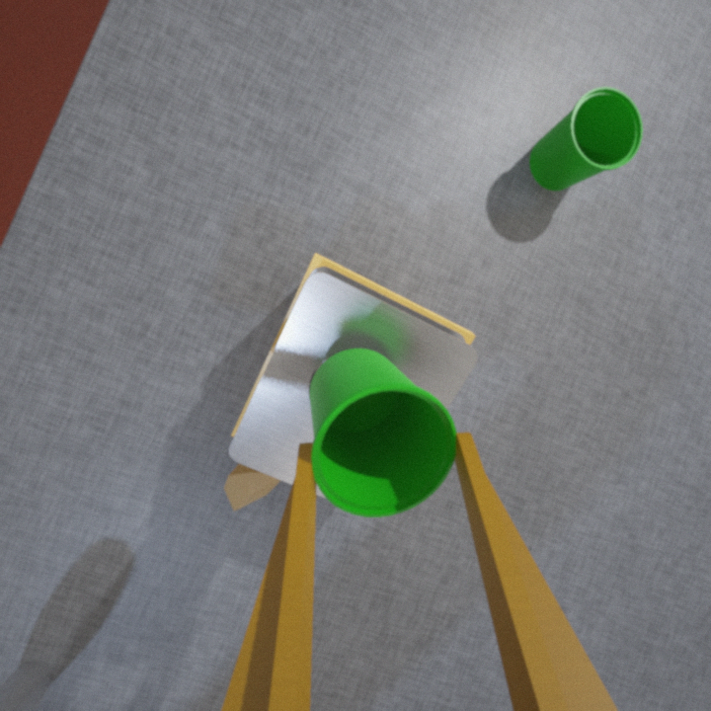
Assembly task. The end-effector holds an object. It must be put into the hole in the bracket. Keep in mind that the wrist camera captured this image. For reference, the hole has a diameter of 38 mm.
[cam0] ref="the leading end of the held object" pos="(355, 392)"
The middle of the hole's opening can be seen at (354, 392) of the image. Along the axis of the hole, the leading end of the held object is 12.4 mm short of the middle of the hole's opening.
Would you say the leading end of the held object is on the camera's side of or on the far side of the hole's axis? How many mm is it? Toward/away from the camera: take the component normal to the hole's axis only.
camera's side, 6 mm
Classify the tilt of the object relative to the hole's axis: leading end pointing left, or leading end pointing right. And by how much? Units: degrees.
left, 11°
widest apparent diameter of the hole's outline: 92 px
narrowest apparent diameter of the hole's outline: 84 px
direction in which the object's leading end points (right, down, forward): [-0.20, -0.32, 0.93]
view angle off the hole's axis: 24°
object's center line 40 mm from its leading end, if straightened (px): (357, 449)
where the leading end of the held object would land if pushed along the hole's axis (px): (355, 379)
